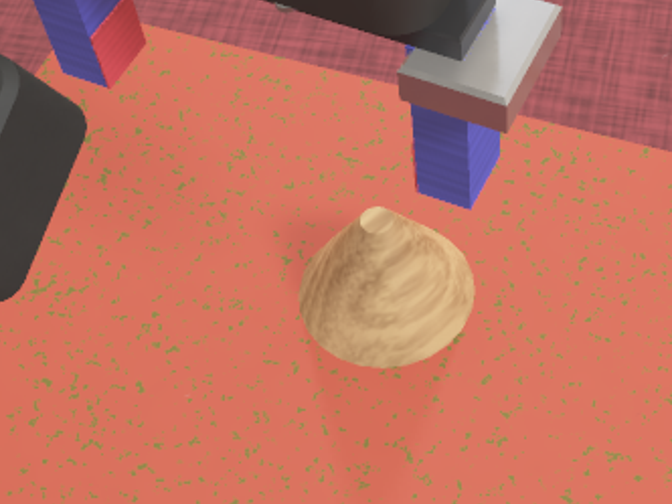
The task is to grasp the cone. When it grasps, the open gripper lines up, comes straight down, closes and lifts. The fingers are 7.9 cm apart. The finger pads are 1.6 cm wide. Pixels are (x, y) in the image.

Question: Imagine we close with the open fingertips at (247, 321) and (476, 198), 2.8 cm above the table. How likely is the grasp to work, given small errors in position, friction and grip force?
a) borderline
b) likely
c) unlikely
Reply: a
